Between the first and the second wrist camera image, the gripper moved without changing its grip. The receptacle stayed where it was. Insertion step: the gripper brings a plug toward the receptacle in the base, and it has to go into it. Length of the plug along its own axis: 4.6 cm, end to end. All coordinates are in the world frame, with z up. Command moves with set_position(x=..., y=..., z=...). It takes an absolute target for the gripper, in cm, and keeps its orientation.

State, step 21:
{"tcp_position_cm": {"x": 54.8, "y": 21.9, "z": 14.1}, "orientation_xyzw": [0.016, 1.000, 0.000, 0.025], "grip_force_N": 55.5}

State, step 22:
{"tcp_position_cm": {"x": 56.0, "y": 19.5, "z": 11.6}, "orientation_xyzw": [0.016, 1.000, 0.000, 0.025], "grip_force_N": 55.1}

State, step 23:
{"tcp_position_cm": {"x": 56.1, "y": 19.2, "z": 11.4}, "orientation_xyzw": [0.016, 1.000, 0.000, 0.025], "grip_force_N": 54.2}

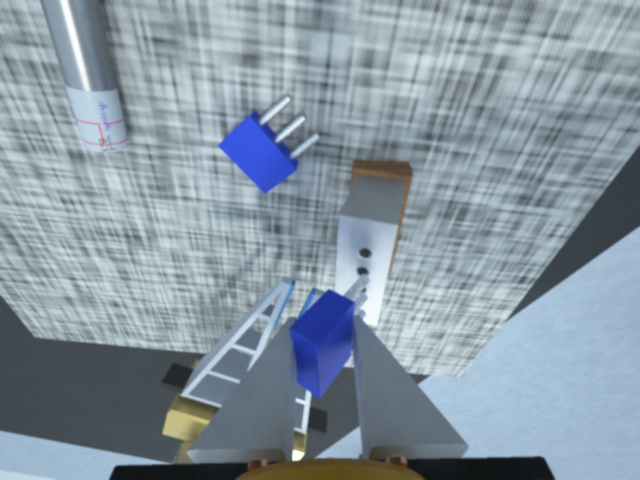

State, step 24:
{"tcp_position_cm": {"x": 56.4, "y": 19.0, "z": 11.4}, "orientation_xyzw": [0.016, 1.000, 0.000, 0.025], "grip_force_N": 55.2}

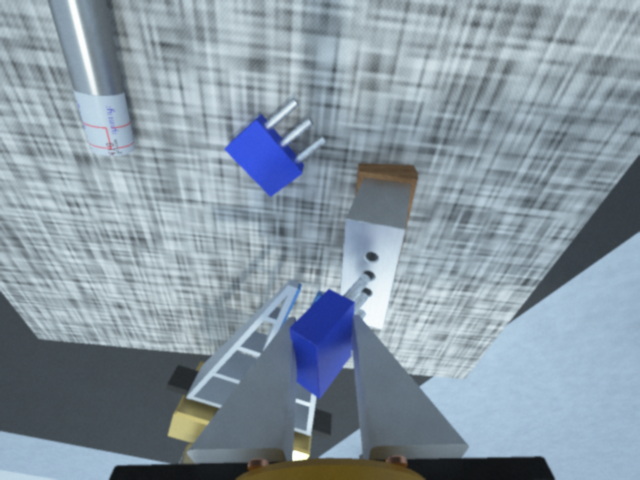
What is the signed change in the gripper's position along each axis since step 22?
{"x": 0.4, "y": -0.5, "z": -0.2}
